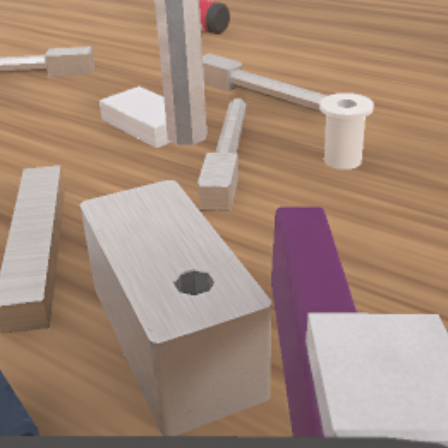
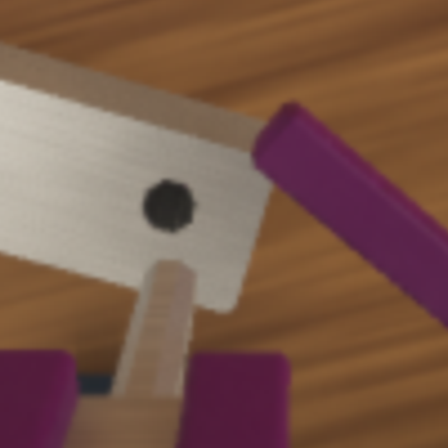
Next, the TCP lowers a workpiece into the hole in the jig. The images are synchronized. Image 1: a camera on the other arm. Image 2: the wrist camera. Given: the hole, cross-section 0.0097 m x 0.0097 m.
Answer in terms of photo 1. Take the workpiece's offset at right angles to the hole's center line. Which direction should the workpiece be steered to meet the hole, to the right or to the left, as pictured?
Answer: It should be steered to the left.
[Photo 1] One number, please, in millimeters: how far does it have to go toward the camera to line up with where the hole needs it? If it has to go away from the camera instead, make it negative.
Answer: -2.6 mm
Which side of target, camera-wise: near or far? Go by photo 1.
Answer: Near.
